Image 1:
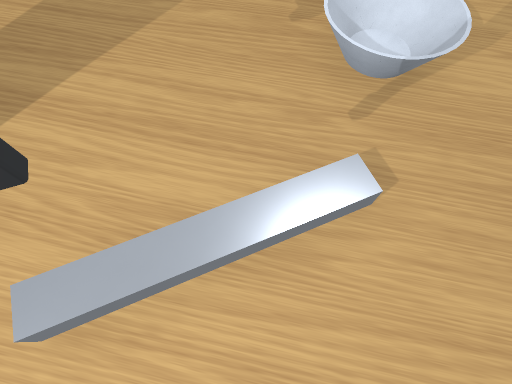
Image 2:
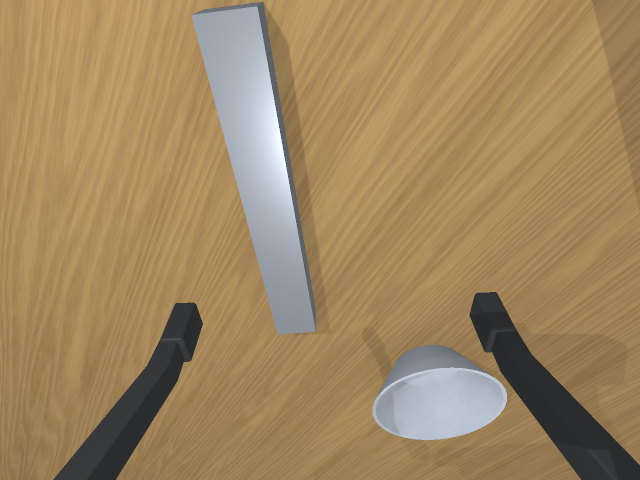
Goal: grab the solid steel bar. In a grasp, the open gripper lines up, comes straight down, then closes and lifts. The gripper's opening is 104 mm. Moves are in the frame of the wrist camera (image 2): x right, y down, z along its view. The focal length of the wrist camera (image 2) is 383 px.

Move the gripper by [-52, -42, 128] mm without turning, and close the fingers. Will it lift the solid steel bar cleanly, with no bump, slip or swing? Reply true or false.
false

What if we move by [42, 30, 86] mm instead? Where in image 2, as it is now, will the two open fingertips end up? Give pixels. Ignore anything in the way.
[312, 336] and [484, 330]

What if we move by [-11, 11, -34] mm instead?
[129, 371] and [481, 361]
